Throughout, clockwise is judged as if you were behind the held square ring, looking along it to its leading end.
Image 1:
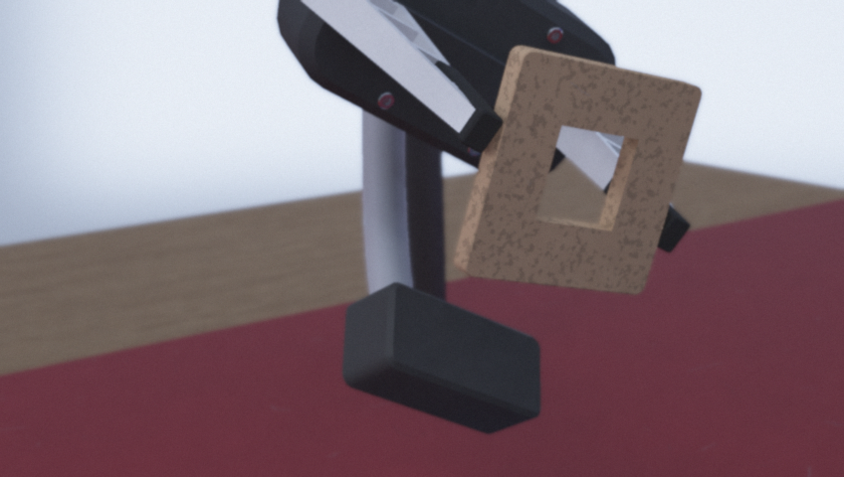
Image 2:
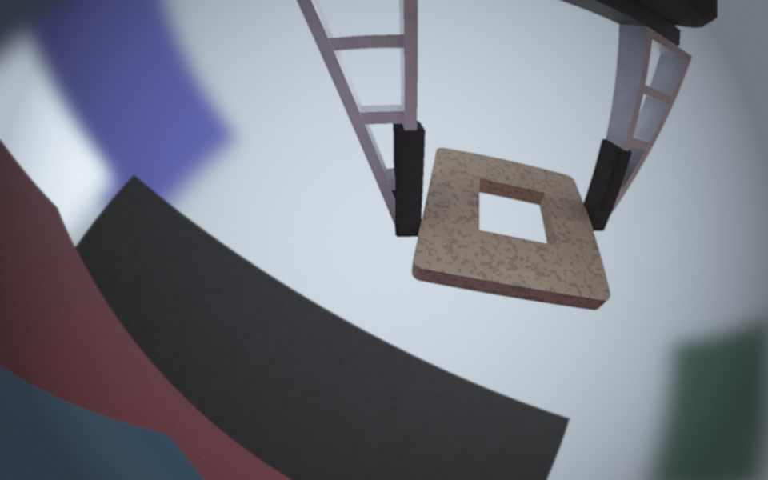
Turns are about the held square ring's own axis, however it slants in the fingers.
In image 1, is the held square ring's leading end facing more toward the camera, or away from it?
Toward
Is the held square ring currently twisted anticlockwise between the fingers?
No
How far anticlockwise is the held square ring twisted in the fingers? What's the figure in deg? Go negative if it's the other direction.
-15
